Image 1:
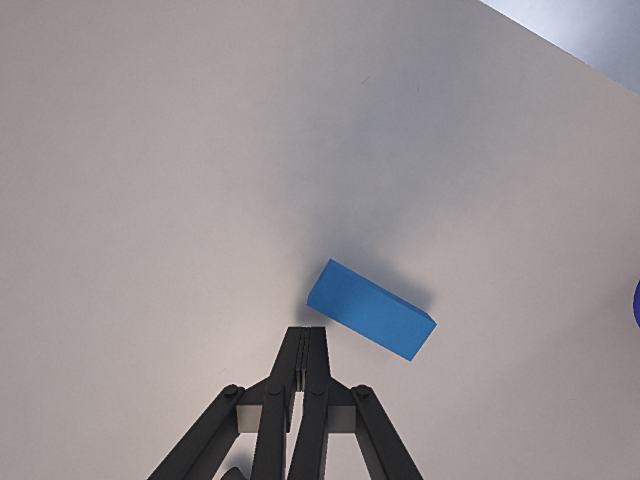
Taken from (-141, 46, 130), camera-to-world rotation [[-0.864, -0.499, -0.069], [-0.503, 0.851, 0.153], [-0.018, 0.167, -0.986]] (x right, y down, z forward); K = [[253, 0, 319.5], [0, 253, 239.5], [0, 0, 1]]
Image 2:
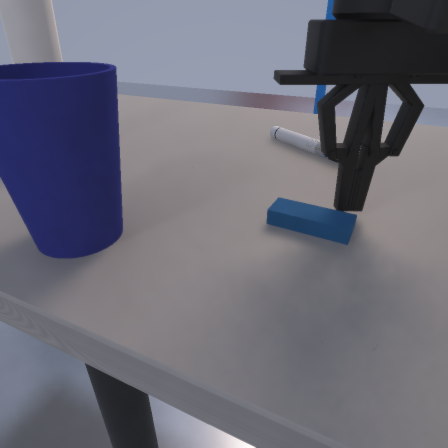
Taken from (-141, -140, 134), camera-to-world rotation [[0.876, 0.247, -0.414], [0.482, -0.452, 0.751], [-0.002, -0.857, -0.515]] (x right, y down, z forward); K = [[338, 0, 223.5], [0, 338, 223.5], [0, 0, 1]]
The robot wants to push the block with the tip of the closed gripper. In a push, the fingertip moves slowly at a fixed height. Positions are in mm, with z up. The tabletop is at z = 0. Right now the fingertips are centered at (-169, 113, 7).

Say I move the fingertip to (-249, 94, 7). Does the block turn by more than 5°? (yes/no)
no
